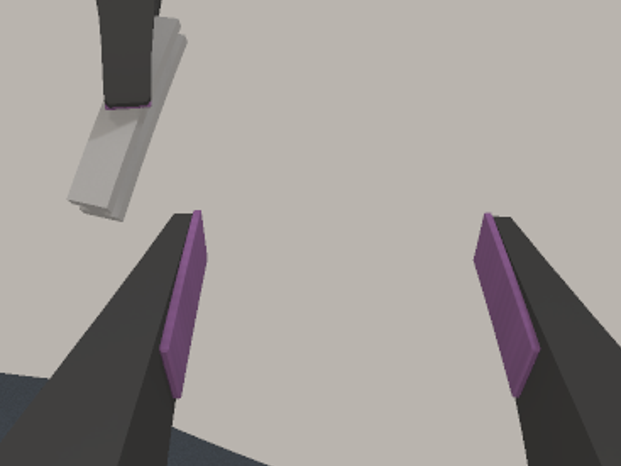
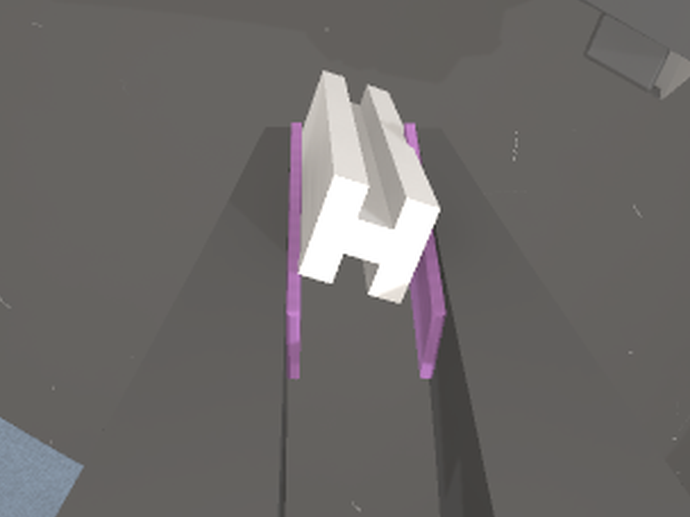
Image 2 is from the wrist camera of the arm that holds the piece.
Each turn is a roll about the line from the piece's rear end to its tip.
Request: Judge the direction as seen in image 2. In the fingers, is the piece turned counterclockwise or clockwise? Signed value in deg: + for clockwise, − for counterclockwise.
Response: 18
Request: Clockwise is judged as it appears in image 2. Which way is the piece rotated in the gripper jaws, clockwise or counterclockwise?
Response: clockwise
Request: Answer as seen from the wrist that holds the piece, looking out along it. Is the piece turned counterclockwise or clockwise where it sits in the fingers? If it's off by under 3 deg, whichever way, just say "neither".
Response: clockwise
